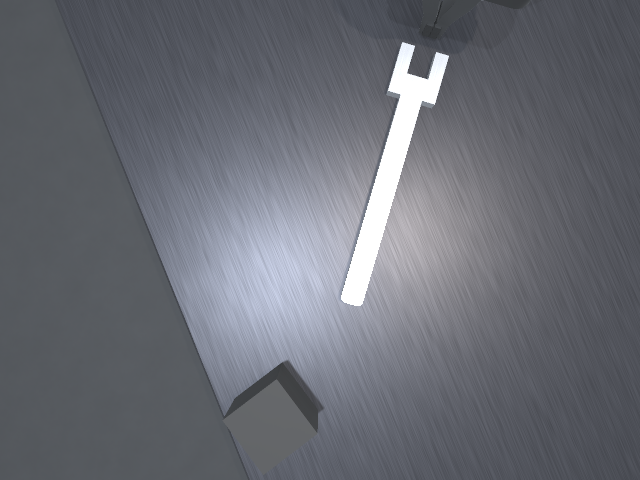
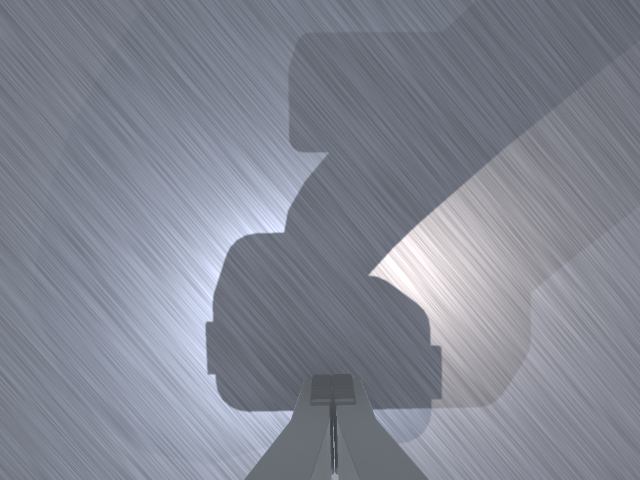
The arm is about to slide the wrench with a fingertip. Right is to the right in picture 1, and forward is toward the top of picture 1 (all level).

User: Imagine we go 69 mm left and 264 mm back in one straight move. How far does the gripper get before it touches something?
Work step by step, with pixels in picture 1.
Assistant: Path of the gripper's tip: [432, 25] to [342, 368]
Height above the table: 5 mm to 5 mm
After 13 mm, a finger hits the wrench at [436, 52].
Answer: About 13 mm
